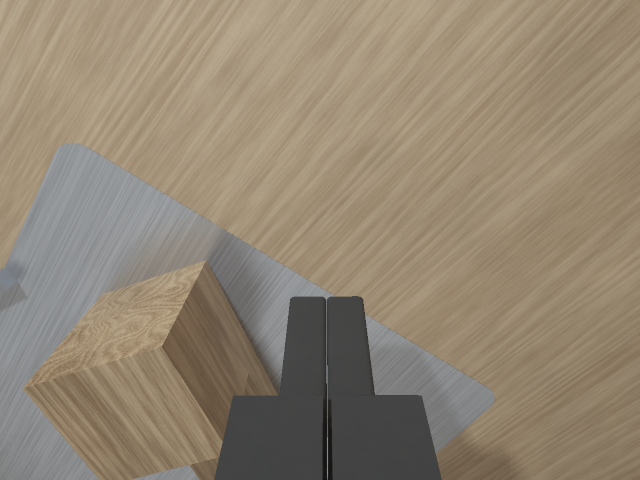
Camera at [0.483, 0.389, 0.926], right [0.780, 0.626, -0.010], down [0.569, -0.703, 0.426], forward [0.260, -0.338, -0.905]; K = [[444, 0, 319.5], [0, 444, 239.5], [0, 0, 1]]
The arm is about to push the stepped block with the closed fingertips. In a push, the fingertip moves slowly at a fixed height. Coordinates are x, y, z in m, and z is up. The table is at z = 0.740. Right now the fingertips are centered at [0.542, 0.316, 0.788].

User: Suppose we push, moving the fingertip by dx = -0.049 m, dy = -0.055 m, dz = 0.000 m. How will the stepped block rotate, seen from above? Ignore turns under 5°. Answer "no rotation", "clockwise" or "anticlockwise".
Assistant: anticlockwise
